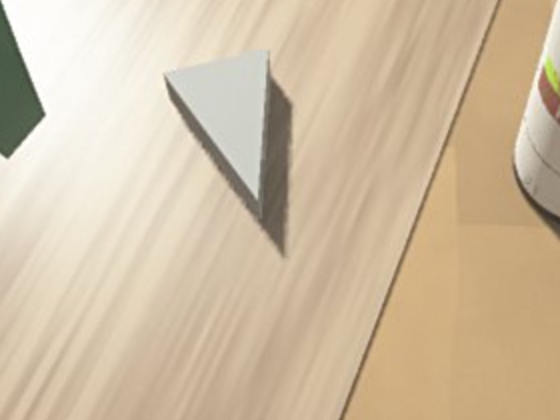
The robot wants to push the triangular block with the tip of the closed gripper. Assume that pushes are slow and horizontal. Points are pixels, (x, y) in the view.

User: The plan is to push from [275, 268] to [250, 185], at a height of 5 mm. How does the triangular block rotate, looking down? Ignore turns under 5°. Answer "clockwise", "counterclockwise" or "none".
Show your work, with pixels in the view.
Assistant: In the view, it goes mostly up.
The center of mass is at [231, 117]. Projected to the push's height, it's at [232, 122].
The push's line passes through the center of mass.
Pushing up, through the center of mass, slides it with almost no turn.
Answer: none
